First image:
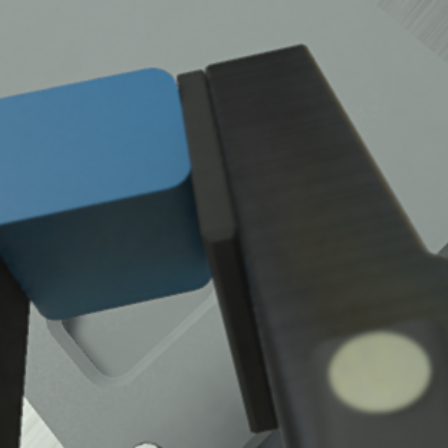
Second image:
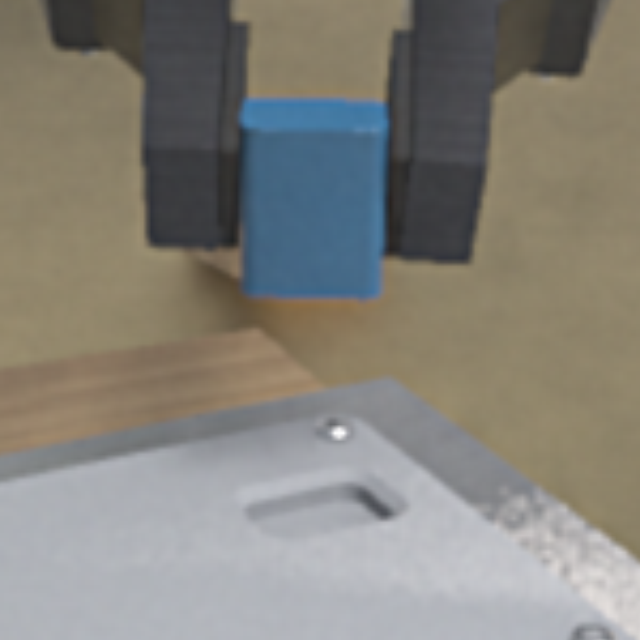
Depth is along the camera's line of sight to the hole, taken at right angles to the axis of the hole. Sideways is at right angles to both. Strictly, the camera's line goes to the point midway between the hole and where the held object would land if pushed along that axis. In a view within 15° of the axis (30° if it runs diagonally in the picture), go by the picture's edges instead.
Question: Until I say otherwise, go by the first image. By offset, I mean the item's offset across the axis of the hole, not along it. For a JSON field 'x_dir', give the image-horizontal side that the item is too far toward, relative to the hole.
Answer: right
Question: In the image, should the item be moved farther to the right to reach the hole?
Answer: No
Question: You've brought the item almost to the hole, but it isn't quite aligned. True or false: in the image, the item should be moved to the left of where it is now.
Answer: True
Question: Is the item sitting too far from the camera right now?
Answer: No
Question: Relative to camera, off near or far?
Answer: Near
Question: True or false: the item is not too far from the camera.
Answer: True
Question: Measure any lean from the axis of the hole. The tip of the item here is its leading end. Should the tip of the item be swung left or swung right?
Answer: It should be swung right.
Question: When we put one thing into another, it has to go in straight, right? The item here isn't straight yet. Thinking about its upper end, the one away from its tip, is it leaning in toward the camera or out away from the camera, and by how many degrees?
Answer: Out away from the camera, 3 degrees.
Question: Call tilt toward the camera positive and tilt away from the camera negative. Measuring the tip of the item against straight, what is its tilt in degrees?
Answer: +3°
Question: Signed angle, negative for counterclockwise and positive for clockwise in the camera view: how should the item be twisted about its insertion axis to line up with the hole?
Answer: -31°
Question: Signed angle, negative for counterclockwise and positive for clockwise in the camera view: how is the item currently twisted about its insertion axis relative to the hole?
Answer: 31°
